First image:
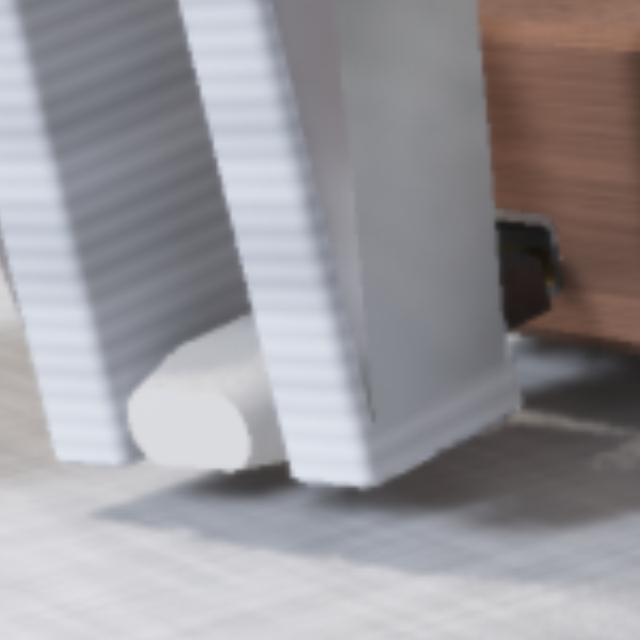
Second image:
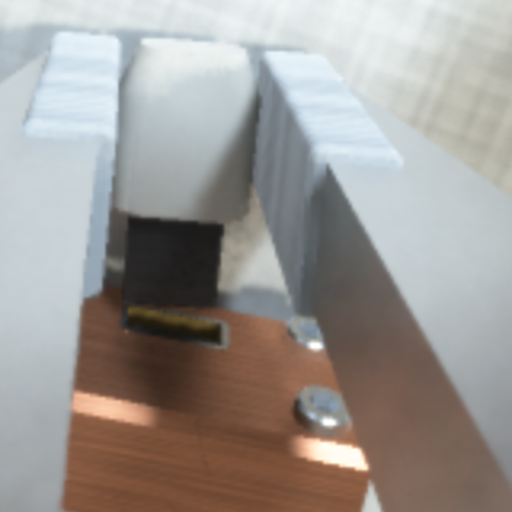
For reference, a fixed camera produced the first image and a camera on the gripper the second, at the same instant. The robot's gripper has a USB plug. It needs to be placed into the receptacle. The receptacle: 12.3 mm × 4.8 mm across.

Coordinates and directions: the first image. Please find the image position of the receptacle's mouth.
x=502, y=249
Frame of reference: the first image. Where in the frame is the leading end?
x=493, y=280
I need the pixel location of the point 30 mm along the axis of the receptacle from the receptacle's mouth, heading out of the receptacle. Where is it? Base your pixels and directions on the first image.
x=198, y=338
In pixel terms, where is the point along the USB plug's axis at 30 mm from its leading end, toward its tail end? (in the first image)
x=218, y=414
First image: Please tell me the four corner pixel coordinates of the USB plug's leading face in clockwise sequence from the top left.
x=434, y=252, x=541, y=254, x=554, y=309, x=446, y=306
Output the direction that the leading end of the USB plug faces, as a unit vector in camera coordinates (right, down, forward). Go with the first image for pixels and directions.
[0.70, -0.22, 0.68]
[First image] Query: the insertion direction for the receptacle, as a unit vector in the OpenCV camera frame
[0.78, -0.13, 0.61]
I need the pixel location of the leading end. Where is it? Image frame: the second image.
x=168, y=298
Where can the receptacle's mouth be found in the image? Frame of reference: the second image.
x=175, y=325
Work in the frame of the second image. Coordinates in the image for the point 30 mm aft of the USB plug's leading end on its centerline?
x=191, y=70
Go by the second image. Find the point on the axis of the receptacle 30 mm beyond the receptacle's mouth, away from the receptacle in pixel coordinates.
x=222, y=106
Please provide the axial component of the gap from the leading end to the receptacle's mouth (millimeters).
2.4 mm
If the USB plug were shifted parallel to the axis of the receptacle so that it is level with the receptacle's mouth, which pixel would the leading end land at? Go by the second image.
x=164, y=315
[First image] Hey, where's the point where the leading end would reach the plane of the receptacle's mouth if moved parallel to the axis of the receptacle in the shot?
x=516, y=273
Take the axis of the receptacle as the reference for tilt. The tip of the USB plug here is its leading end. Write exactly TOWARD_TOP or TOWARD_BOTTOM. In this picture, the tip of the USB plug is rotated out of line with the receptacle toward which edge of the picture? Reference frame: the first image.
TOWARD_TOP
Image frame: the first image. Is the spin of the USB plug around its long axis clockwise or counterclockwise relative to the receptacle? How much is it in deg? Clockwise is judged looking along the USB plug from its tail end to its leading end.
counterclockwise, 3°
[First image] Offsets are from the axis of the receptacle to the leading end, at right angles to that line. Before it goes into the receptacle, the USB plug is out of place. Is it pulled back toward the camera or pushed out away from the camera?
Pulled back
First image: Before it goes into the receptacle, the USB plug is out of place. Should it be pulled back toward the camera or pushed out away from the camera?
Pushed out
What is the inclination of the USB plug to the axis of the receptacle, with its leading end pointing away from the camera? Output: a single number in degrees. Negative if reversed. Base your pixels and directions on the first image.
4
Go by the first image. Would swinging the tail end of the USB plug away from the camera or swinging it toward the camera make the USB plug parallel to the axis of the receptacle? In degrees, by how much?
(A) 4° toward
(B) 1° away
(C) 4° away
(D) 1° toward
C
